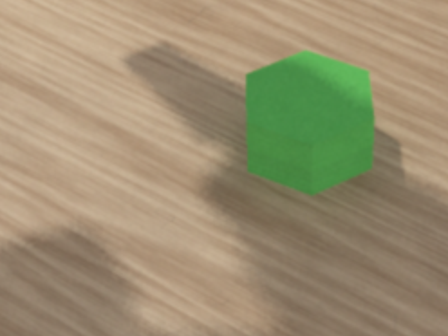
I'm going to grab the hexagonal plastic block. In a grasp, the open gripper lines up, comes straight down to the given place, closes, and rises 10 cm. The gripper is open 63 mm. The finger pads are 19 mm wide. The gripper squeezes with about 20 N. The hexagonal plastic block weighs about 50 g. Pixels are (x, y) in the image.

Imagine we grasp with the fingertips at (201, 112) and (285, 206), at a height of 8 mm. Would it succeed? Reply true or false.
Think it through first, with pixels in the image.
Way in: clear.
The fingers overlap it by 19 mm from their tips.
They meet a corner or a slope.
That's too steep for friction to hold.
Answer: false
